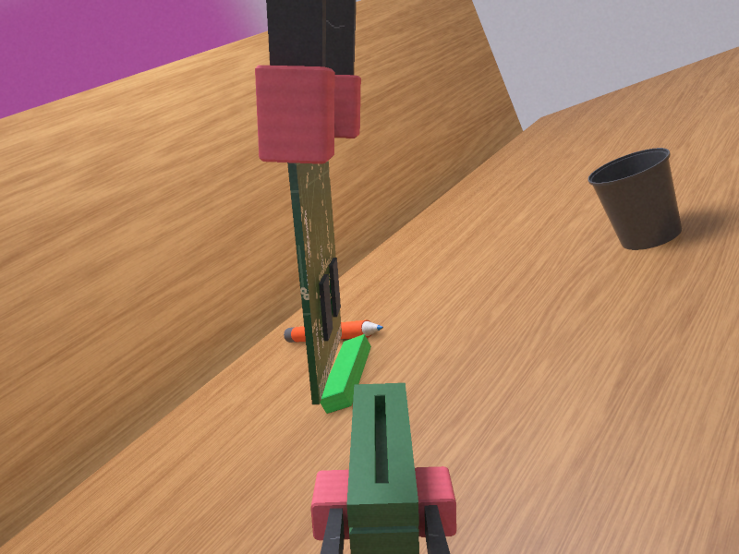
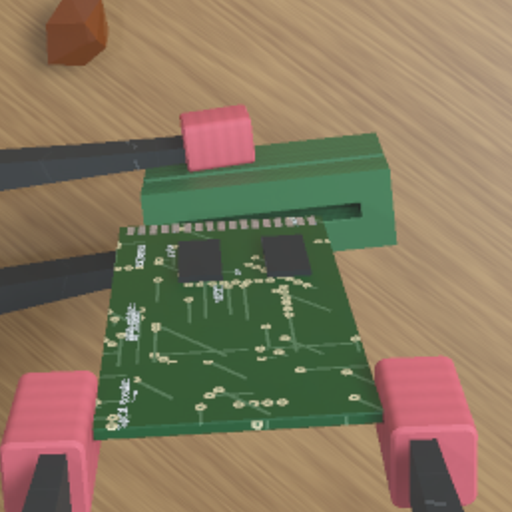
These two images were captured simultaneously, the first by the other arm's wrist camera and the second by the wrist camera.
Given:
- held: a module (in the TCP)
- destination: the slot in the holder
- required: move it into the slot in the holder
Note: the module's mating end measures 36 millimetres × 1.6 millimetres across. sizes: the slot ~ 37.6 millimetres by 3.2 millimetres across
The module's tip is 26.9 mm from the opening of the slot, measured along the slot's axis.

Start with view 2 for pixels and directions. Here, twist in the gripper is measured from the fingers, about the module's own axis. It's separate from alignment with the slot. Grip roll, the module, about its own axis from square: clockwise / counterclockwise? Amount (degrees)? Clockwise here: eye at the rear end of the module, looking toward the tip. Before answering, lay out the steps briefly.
Across its tip, its midline runs from (120, 230) to (321, 219)
Square in the fingers, that would run from (120, 230) to (321, 219)
So it's rolled about 0°
Answer: 0°
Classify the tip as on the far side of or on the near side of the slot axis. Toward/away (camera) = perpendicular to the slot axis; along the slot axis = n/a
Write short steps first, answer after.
View 2: tip at (221, 225), slot at (269, 220)
View 1: tip at (329, 365), slot at (380, 433)
Let g be the gap along the axis, d the offset away from view 2's camera, and s the offset to the right in view 2
s ≈ -9.2 mm
In view 2 it looks 0.2 mm out along the axis: 0.4 g + 0.92 d + 0.05 s = 0.2
In view 1 it looks 16.5 mm out along the axis: 0.79 g - 0.06 d + 0.6 s = 16.5
Solving: g = 27.0 mm, d = -11.0 mm
Answer: near side
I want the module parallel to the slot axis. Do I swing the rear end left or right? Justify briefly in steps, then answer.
Tip at (221, 225)
50 mm back along its center line: (234, 374)
If it were straight, that would be at (217, 379)
The difference has a component of 16.9 px right
At about 7.46 px/mm, that's 16.9 / 7.46 = 2.3 mm
Its rear end leans asin(2.3 / 50) = 3° that way, so its tip points left
Answer: left
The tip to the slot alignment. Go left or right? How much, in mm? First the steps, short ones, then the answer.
Tip at (221, 225), slot at (269, 220)
Gap along the axis ≈ 26.9 mm
Pushed straight in, it lands at (222, 170)
Its miss has a component of 45.0 px left
Scale that way ≈ 4.92 px/mm
Offset = 45.0 / 4.92 = 9.1 mm
Answer: right, 9.1 mm
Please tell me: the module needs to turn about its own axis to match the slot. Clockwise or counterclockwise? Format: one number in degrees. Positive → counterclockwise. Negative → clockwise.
4
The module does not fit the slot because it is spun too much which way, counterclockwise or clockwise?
clockwise
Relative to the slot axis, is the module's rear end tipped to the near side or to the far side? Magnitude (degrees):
near side, 1°
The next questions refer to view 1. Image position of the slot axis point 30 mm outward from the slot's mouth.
(376, 336)
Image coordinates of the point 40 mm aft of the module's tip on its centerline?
(314, 202)
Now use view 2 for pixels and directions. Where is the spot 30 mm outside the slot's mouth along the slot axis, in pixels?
(274, 289)
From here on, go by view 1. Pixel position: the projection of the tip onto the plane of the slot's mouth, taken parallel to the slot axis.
(336, 454)
